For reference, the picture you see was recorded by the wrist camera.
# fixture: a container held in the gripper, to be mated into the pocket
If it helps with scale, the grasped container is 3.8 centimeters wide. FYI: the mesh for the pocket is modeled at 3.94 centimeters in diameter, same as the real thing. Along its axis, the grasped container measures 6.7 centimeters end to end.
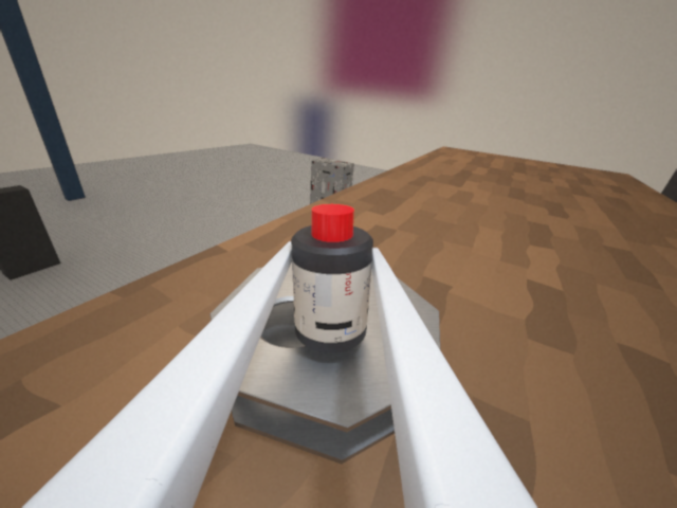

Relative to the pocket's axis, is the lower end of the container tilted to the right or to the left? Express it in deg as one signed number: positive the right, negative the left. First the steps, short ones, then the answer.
Lower end at x=330, y=330
50 mm back along its center line: x=332, y=243
If it were straight, that would be at x=338, y=248
The difference has a component of 6.1 px to the left
At about 2.17 px/mm, that's 6.1 / 2.17 = 2.8 mm
Its upper end leans asin(2.8 / 50) = 3° that way, so its lower end points to the right
Answer: 3
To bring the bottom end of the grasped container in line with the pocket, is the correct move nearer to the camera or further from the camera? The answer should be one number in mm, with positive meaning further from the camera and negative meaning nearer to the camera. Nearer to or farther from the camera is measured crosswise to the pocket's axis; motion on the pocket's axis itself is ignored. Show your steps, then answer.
Lower end at x=330, y=330, pocket at x=292, y=319
Gap along the axis ≈ 3.8 mm
Pushed straight in, it lands at x=330, y=336
Its miss has a component of 15.5 px nearer to the camera
Scale that way ≈ 1.26 px/mm
Offset = 15.5 / 1.26 = 12.3 mm
Answer: 12.3
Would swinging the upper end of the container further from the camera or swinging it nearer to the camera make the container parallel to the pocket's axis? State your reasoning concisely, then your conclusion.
If it were straight, the container would be seen about 47° from end-on
It's seen about 52° from end-on
Its upper end leans 52 - 47 = 5° further from the camera, so its lower end points nearer to the camera
Answer: nearer
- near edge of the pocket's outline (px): x=288, y=345
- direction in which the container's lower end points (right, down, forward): [-0.02, 0.92, 0.40]
